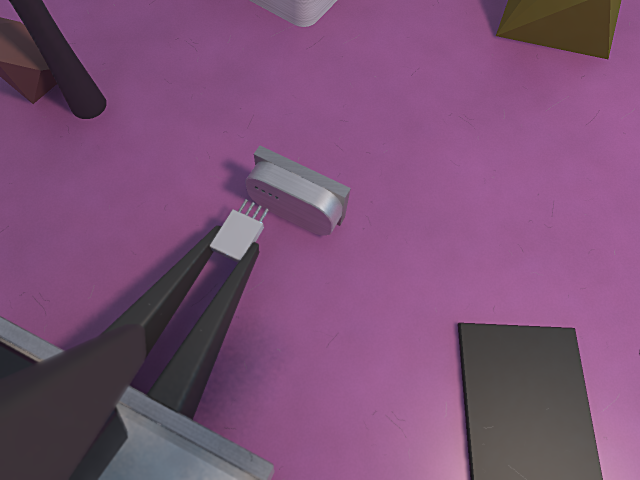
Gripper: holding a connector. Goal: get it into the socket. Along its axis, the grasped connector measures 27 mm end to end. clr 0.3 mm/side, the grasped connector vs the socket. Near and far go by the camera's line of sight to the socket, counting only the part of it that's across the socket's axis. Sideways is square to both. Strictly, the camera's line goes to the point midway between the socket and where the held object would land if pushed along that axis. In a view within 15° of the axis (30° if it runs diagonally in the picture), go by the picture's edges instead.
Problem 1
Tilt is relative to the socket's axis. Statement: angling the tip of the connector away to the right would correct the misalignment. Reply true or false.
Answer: true
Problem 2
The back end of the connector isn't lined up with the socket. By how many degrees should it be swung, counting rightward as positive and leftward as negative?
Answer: -2°
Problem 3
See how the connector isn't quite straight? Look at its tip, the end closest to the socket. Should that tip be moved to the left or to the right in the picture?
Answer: Right
